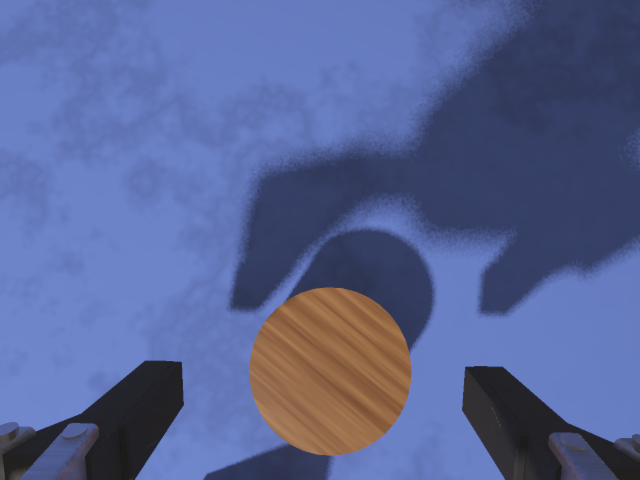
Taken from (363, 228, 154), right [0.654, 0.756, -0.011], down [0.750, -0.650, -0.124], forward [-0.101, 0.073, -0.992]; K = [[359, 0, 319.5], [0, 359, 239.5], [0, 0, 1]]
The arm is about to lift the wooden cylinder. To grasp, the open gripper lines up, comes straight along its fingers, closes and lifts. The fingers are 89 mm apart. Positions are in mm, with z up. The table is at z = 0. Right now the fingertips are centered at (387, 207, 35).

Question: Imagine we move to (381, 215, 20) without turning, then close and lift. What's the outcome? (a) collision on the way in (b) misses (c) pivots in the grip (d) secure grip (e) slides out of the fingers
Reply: d

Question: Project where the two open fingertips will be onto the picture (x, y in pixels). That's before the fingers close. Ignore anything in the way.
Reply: (207, 344) and (452, 348)

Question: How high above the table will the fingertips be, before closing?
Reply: 20 mm
